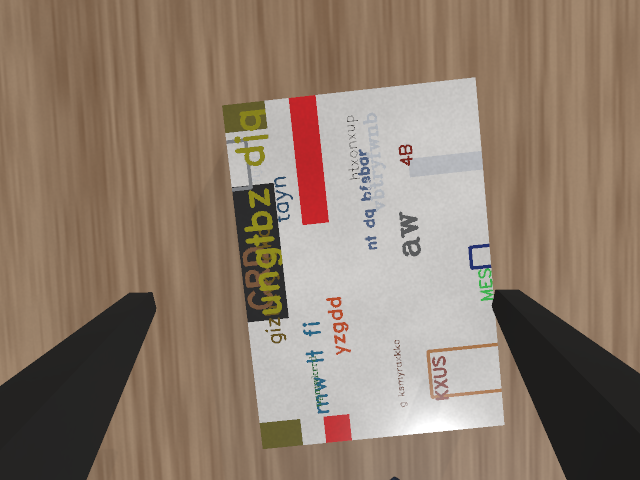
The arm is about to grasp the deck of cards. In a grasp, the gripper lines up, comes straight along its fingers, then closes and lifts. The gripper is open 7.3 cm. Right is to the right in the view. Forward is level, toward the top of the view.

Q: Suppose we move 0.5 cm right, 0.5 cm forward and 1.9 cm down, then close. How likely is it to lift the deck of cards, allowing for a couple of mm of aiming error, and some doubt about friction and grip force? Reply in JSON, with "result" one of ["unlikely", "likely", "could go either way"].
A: {"result": "could go either way"}
